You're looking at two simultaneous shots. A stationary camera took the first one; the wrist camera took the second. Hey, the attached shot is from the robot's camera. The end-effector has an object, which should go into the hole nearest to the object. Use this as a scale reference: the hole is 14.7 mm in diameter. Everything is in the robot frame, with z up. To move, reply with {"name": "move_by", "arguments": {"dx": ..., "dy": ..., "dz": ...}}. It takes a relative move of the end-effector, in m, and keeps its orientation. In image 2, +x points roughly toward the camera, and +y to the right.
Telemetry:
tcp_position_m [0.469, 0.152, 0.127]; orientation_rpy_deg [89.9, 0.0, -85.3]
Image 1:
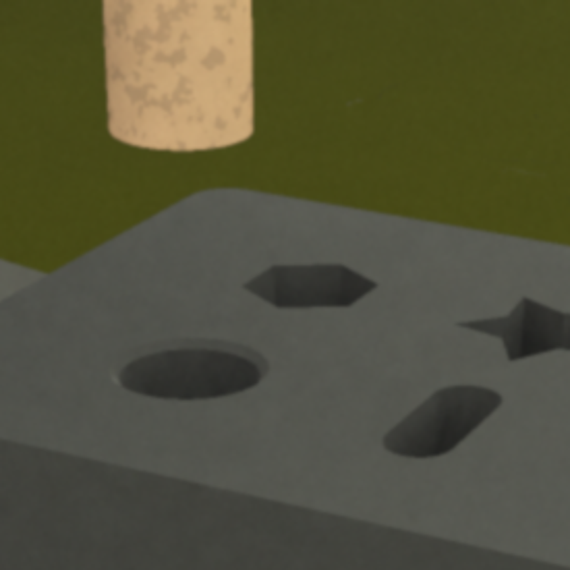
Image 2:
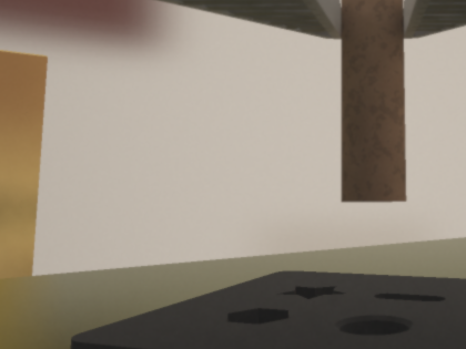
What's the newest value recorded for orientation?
[89.9, 0.0, -85.3]
